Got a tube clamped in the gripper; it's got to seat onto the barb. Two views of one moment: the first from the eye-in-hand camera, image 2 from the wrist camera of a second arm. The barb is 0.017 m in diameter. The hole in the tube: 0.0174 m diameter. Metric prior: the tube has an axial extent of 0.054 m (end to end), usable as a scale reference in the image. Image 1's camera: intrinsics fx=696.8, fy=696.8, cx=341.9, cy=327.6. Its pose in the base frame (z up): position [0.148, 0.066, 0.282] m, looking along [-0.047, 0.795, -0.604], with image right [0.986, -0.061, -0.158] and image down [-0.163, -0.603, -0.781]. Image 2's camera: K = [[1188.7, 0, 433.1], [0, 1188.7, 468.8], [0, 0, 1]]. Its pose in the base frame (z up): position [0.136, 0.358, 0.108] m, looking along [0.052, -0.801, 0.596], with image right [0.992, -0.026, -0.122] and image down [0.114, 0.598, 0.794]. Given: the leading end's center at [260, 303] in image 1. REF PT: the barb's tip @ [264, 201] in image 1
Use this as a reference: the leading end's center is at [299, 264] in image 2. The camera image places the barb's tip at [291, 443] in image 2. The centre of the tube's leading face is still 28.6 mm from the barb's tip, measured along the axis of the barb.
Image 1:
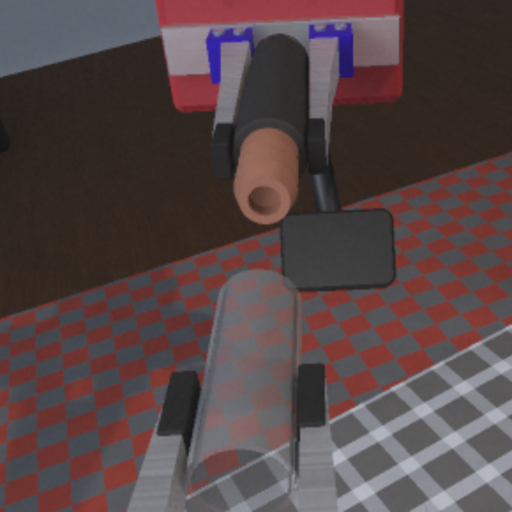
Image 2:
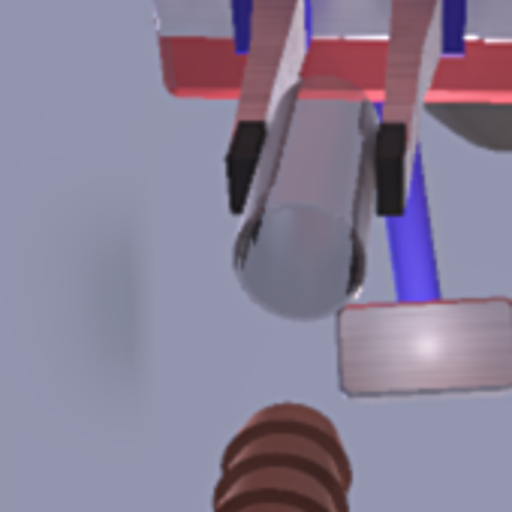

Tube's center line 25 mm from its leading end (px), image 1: [253, 373]
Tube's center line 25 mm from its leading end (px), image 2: [313, 193]
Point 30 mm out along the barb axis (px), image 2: [310, 330]
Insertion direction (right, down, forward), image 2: [0.00, 0.60, -0.80]
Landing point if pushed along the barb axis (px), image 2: [279, 367]
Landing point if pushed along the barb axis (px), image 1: [266, 242]
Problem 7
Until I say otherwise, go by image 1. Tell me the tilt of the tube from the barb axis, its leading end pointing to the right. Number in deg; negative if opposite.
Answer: 0
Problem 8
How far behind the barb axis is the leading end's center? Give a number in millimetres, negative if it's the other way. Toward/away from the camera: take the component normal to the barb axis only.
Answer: 11.9
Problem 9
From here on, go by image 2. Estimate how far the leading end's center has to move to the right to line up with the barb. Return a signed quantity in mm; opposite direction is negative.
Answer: 3.3
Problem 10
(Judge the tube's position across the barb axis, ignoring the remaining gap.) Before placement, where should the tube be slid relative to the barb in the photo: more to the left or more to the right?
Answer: It should be slid more to the right.
